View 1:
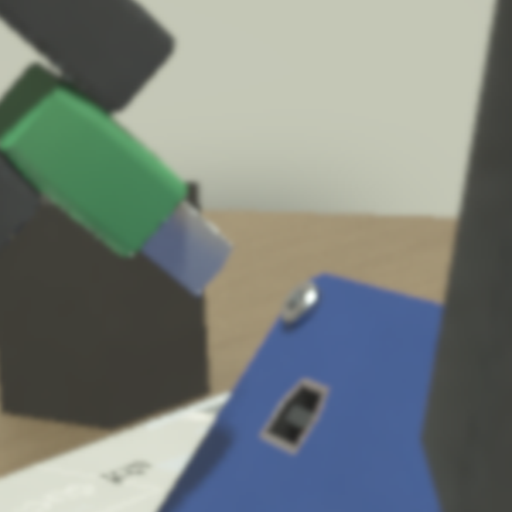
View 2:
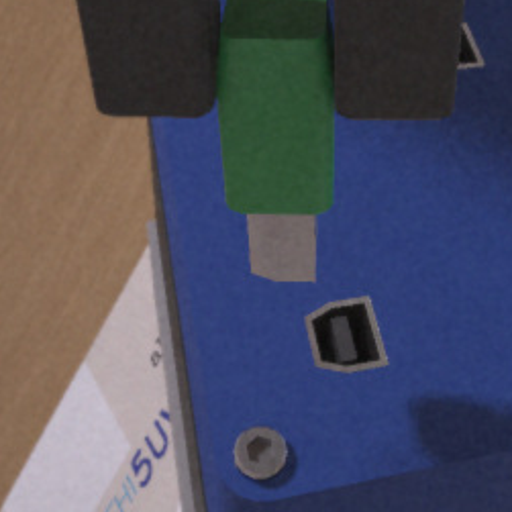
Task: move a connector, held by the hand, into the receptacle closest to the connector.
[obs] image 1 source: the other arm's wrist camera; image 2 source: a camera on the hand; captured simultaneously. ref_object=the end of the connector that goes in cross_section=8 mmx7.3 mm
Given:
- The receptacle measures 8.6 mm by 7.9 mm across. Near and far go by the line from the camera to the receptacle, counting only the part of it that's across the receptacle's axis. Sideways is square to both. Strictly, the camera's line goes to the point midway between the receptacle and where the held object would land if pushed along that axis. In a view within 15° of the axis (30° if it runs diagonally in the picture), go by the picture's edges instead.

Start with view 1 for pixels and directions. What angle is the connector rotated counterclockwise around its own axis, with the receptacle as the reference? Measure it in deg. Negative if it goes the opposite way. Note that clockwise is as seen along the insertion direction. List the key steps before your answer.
Across its tip, its midline runs from (185, 282) to (225, 238)
Matched to the receptacle, that would run from (189, 284) to (222, 236)
So it's rolled about 15° clockwise
Answer: -15
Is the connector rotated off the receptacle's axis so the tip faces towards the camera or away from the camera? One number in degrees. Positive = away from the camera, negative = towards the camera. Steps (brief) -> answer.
If it were straight, the connector would be seen about 66° from end-on
It's seen about 54° from end-on
Its tail end leans 66 - 54 = 12° towards the camera, so its tip points away from the camera
Answer: 12
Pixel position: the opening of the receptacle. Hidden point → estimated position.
(296, 414)
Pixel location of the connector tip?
(205, 260)
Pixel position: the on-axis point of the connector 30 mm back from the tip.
(43, 124)
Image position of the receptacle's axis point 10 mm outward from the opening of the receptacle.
(240, 376)
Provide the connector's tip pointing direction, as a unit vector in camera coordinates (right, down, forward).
[0.68, 0.44, 0.59]
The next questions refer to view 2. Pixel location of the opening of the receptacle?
(344, 335)
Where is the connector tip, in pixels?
(284, 256)
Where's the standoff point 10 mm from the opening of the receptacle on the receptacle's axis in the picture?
(352, 300)
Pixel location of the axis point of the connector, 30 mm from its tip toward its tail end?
(276, 44)
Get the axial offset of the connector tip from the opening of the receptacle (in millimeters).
23.1 mm
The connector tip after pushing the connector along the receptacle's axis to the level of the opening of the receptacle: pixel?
(275, 344)
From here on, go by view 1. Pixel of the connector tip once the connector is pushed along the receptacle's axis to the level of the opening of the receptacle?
(337, 353)
